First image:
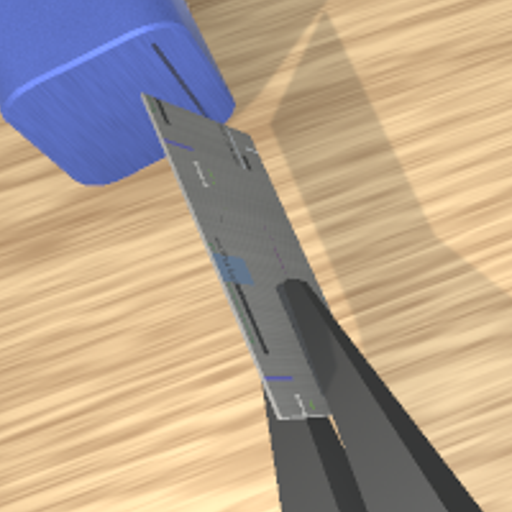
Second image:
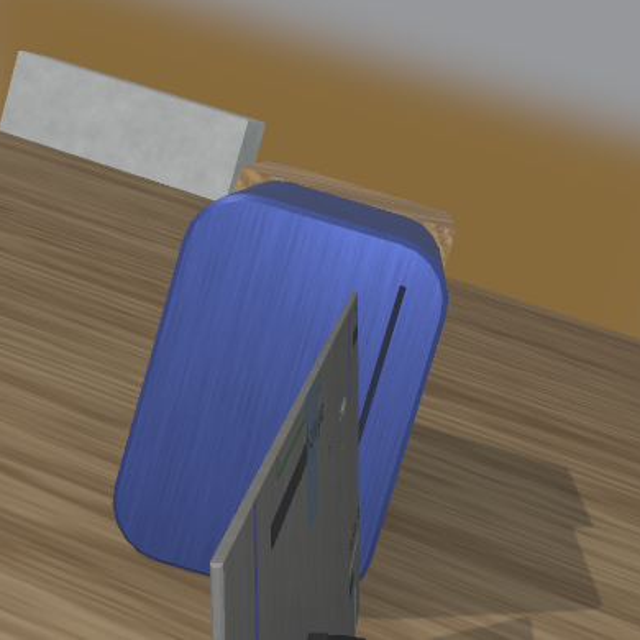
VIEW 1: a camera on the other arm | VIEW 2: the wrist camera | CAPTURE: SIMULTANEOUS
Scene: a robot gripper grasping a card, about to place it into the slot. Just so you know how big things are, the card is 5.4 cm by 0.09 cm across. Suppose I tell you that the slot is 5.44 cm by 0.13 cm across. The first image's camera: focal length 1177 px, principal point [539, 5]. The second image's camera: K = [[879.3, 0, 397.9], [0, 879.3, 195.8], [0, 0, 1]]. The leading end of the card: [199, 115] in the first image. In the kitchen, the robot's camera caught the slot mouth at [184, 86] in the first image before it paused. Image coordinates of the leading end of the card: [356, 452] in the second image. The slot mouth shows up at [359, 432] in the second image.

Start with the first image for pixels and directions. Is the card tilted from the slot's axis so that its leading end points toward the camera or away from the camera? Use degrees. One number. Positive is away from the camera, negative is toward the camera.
-1.7
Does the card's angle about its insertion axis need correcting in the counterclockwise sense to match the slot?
No.
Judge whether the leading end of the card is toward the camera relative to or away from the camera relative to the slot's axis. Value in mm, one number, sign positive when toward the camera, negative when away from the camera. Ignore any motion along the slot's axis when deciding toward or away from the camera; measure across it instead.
0.0
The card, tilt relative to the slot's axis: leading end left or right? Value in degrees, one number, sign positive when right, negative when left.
1.6
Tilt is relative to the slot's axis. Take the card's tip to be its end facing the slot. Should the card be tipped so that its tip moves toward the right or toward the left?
Its tip should move toward the left.
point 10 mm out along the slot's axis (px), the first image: [199, 116]
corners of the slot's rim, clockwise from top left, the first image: [151, 46], [156, 44], [212, 121], [208, 123]
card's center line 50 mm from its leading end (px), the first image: [272, 281]
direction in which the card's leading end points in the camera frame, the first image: [-0.48, -0.79, 0.38]
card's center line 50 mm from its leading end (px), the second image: [308, 631]
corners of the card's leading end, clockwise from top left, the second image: [352, 300], [358, 300], [359, 600], [354, 600]
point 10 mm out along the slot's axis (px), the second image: [355, 453]
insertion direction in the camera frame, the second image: [0.02, -0.08, 1.00]
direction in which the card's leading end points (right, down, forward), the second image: [0.06, -0.10, 0.99]
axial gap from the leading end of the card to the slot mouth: 9.8 mm
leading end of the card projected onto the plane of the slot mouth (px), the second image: [359, 432]
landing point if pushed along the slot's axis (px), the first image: [185, 86]
